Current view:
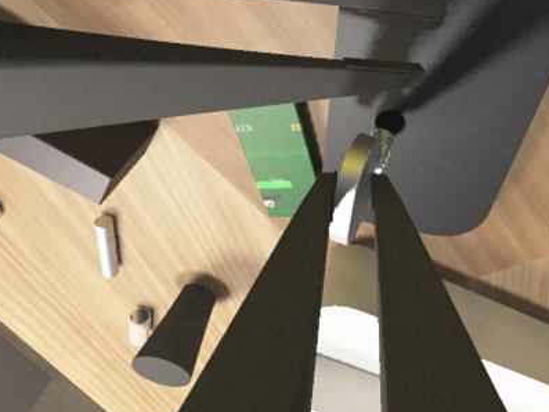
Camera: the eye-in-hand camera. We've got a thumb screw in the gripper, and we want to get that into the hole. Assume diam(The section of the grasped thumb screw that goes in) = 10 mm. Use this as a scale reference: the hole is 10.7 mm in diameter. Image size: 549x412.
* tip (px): (382, 139)
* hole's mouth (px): (390, 123)
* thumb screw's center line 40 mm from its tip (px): (346, 208)
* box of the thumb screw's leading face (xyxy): [370, 128, 394, 149]
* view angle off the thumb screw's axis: 37 degrees
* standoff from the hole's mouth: 6.5 mm
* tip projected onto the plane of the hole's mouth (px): (383, 129)
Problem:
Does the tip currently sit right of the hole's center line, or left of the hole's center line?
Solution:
left
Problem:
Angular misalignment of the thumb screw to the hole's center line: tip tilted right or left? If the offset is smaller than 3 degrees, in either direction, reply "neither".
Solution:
right
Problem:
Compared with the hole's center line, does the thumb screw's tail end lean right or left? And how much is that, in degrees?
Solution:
left, 11 degrees
